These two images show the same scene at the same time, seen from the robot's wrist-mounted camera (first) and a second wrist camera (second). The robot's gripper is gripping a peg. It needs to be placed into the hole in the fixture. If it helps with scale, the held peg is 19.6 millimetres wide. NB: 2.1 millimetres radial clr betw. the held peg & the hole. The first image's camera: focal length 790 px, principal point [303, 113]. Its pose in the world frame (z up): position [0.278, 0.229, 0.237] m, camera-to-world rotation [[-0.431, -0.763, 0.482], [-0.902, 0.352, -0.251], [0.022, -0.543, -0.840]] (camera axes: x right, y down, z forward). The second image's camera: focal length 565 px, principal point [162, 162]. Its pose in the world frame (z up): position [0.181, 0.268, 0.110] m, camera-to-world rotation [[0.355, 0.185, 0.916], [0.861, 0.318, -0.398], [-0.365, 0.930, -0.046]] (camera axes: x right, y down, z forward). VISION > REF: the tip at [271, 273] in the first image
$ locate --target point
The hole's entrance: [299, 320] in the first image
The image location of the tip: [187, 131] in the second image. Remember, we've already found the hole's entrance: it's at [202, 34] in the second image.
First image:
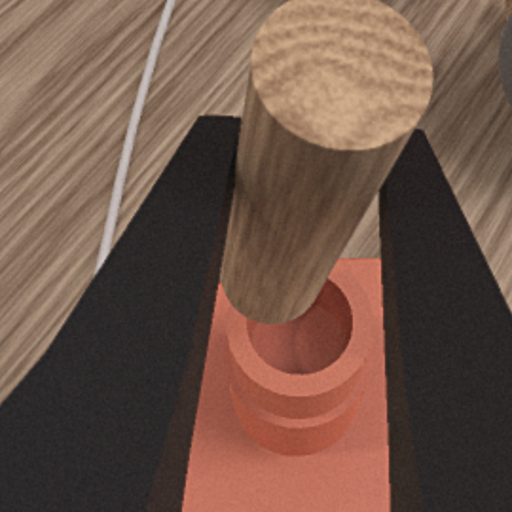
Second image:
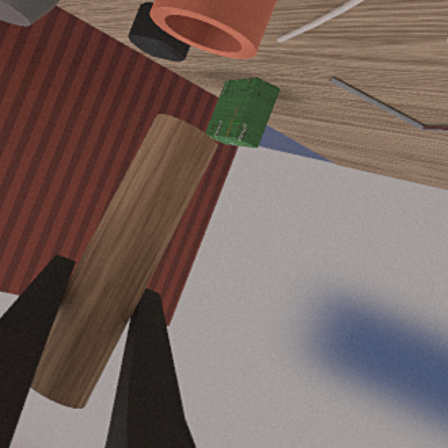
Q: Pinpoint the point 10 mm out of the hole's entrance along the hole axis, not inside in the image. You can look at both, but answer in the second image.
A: [190, 66]
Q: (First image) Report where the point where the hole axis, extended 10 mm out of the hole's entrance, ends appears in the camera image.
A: [300, 305]
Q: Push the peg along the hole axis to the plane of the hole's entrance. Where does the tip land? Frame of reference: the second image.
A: [222, 42]
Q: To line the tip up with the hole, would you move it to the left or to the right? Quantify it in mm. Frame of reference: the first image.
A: 6.0 mm right
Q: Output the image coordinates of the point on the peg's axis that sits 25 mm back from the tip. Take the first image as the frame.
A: [285, 231]
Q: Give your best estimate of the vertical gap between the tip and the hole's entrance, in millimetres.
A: 27.9
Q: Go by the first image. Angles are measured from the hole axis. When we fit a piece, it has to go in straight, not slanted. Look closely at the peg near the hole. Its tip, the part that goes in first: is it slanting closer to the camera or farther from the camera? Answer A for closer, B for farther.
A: B
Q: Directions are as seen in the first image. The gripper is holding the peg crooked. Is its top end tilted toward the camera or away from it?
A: toward
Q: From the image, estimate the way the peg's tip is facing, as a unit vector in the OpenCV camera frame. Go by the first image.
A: [-0.13, 0.46, 0.88]
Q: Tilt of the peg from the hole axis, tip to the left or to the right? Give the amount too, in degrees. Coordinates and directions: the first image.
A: 6 deg left
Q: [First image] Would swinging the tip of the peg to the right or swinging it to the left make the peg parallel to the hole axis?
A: Right
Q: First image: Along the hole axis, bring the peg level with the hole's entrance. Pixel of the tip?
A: [272, 319]
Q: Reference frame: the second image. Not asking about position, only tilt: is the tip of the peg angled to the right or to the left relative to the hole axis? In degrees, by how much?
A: 6 deg right
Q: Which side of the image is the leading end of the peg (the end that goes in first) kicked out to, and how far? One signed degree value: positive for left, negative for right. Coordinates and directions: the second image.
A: -6°
